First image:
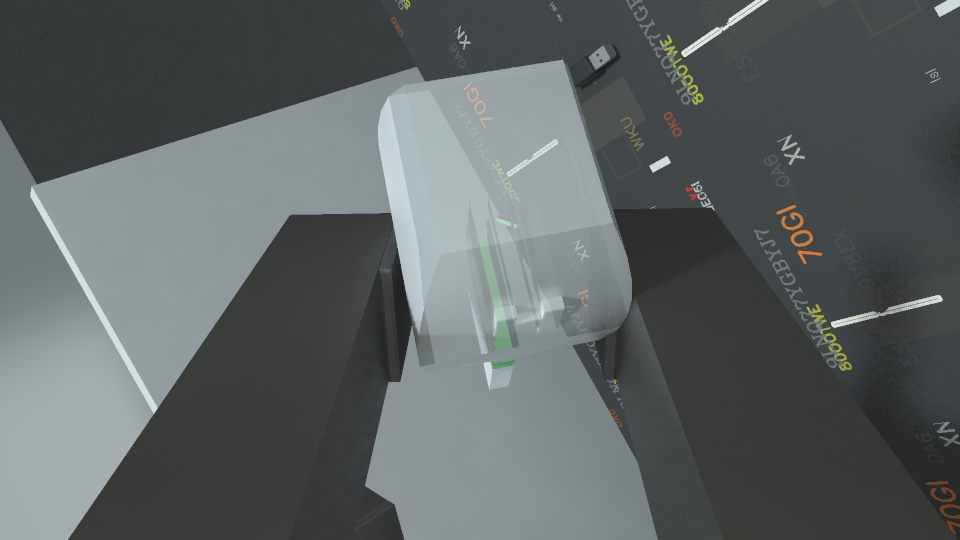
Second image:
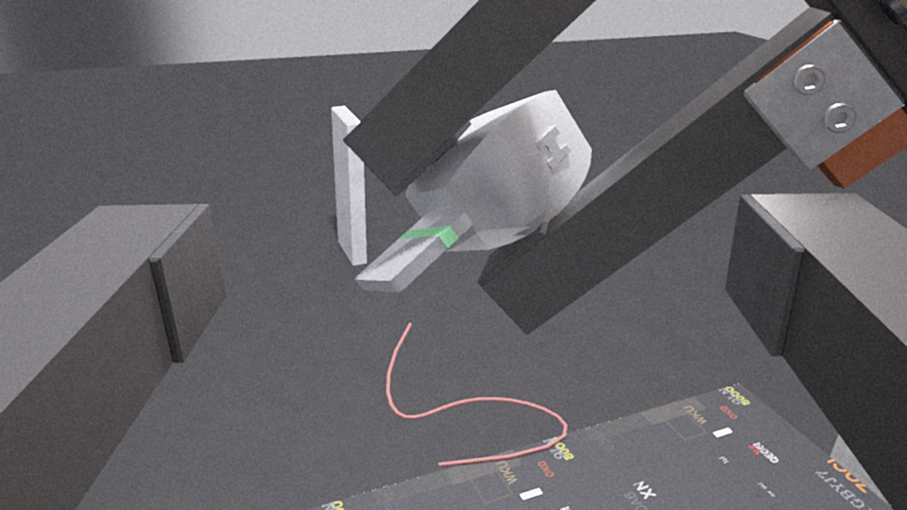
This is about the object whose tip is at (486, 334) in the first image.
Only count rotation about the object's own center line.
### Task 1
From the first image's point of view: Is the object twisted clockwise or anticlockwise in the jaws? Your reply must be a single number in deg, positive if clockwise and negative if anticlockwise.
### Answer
-12

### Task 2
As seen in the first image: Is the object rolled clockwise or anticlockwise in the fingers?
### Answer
anticlockwise
